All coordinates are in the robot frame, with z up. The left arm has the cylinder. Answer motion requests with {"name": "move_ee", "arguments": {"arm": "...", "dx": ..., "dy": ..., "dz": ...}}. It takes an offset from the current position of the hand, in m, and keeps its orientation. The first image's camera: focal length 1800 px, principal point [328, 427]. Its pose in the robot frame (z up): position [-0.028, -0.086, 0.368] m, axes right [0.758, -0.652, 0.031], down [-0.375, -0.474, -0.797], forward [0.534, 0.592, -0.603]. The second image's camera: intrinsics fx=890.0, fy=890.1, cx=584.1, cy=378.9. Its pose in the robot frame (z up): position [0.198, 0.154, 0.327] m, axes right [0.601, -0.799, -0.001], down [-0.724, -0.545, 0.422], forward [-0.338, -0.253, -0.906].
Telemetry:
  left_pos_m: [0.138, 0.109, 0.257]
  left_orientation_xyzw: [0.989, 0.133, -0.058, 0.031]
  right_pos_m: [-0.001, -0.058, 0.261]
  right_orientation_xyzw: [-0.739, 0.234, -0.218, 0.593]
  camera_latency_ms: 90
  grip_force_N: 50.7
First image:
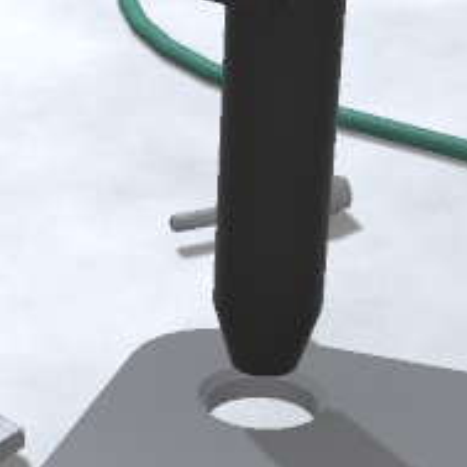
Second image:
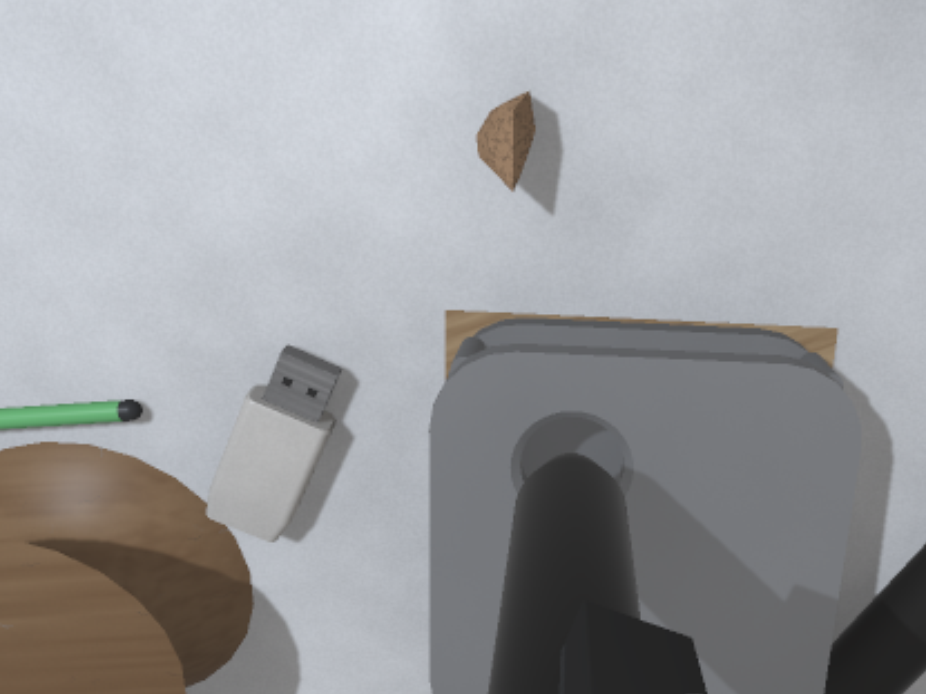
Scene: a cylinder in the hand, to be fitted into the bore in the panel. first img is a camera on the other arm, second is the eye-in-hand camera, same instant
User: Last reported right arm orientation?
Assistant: [-0.739, 0.234, -0.218, 0.593]

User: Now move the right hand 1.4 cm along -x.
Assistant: {"name": "move_ee", "arguments": {"arm": "right", "dx": -0.014, "dy": 0.000, "dz": 0.000}}
